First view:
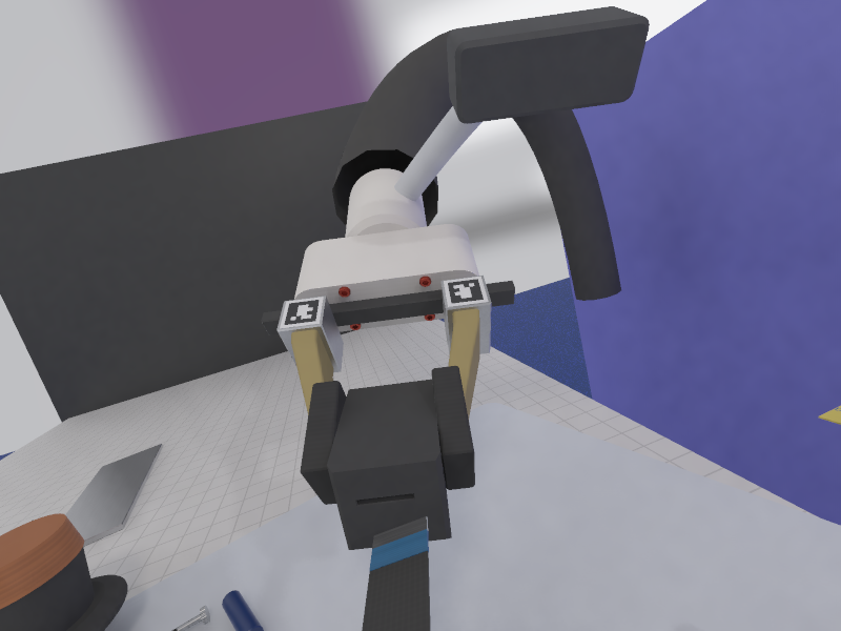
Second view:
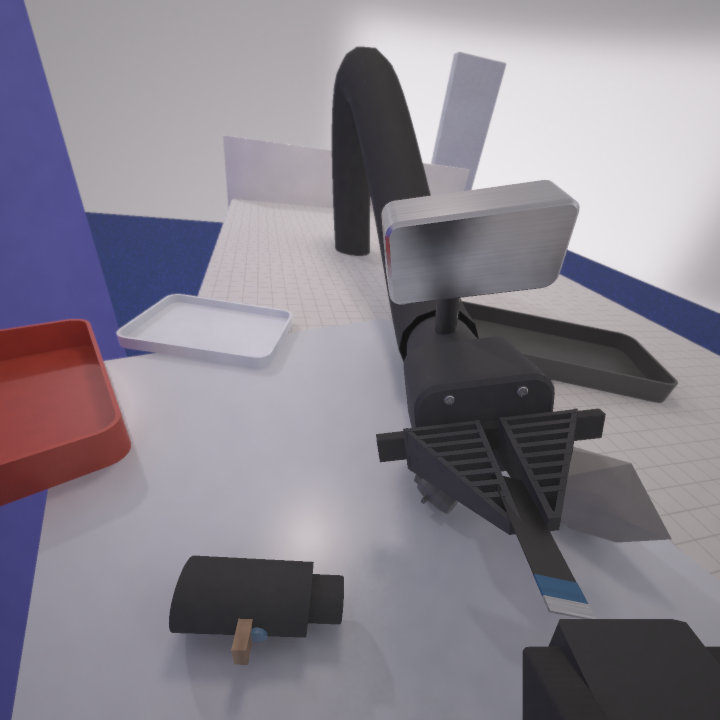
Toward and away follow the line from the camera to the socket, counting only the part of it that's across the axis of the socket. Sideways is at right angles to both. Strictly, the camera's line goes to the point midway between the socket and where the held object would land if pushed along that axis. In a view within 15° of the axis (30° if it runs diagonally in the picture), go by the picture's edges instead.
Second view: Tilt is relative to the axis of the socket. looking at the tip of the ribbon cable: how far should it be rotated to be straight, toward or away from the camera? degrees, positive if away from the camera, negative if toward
-2°
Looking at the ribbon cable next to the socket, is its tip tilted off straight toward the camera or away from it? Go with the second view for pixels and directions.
Its tip is tilted off away from the camera.
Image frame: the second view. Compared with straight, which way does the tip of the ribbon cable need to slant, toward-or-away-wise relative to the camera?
Toward the camera
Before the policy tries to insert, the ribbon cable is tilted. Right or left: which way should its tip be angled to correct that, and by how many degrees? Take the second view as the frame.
Right, 2 degrees
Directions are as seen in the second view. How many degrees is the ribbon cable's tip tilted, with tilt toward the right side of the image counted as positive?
-2°
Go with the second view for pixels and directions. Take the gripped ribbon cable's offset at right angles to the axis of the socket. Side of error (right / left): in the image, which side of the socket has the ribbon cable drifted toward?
Left
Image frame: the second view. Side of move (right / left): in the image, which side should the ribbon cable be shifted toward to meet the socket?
Right
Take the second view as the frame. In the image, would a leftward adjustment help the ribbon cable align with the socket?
No
